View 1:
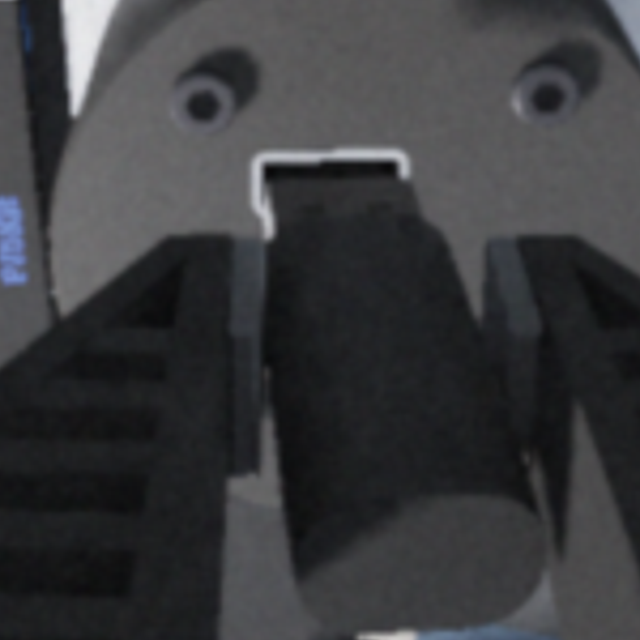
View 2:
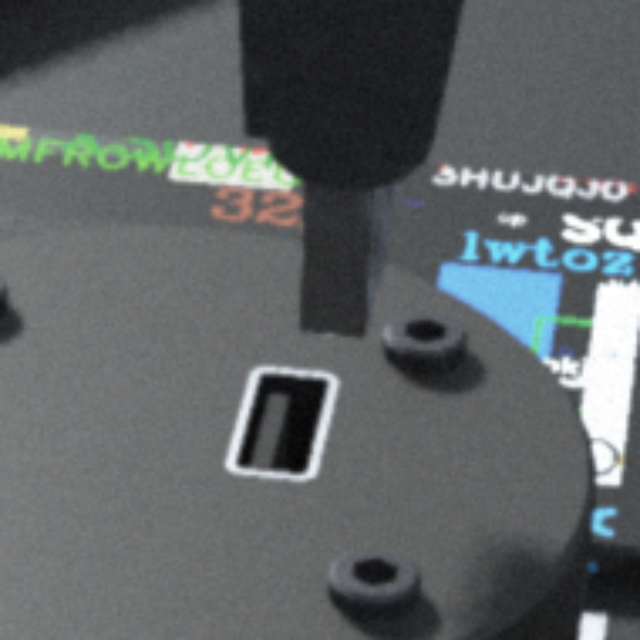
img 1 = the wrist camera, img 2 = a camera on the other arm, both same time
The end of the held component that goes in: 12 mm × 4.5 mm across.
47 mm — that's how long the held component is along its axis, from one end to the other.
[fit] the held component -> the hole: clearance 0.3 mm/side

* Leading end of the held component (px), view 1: (338, 202)
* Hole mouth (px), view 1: (330, 184)
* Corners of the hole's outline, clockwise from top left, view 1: (259, 160), (400, 156), (400, 207), (261, 211)
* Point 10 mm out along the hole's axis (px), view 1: (333, 235)
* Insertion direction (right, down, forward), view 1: [0.01, -0.43, 0.90]
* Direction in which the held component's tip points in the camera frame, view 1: [-0.06, -0.43, 0.90]
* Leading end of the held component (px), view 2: (345, 285)
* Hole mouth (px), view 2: (283, 422)
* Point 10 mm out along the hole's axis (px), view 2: (288, 296)
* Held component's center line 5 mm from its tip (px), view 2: (349, 221)
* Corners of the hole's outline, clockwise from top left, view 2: (260, 371), (330, 378), (307, 476), (233, 468)
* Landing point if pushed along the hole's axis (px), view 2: (337, 432)
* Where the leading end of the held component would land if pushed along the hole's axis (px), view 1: (334, 144)
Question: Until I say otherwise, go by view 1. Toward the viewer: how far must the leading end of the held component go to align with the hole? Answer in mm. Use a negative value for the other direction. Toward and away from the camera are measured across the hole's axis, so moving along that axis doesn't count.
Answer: -3.8
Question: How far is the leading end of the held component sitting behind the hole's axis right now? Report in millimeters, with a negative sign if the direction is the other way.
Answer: -3.8
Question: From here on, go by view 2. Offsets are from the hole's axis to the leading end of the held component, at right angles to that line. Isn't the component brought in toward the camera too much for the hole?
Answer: Yes
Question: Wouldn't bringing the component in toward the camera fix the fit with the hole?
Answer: No
